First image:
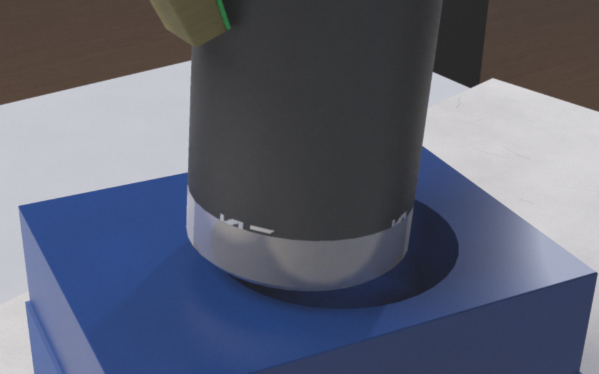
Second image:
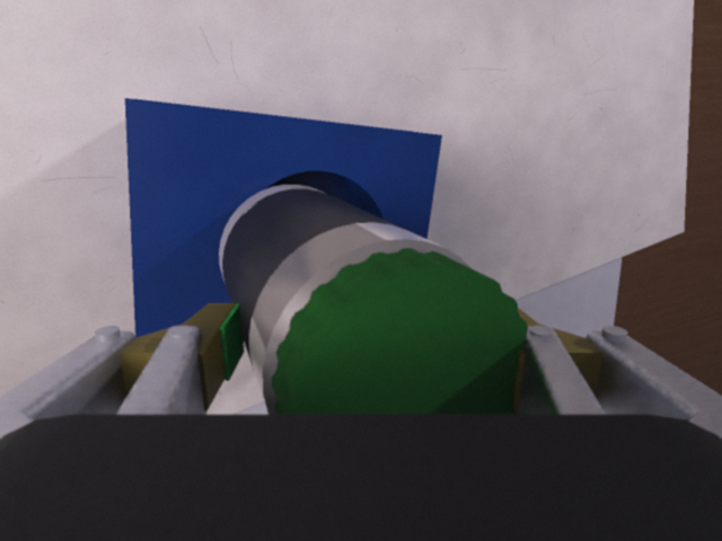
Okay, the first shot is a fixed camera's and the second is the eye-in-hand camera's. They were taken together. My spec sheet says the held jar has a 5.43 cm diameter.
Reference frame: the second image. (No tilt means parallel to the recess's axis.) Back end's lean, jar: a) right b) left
a
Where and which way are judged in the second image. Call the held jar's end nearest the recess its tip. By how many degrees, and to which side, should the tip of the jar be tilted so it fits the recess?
3.7° to the right
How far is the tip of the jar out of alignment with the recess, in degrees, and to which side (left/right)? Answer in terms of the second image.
3.7 degrees, left
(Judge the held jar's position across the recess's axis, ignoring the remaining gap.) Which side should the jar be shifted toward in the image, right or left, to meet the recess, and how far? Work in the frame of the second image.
Right, 11.2 mm
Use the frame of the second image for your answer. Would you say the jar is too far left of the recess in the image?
Yes
